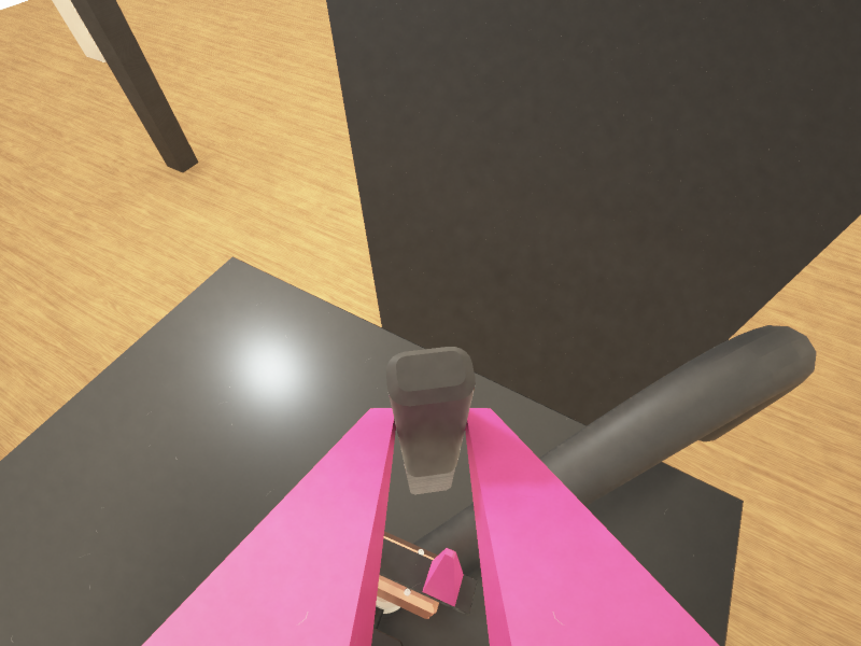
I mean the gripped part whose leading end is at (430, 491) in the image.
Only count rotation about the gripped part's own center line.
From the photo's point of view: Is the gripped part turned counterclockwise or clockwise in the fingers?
counterclockwise
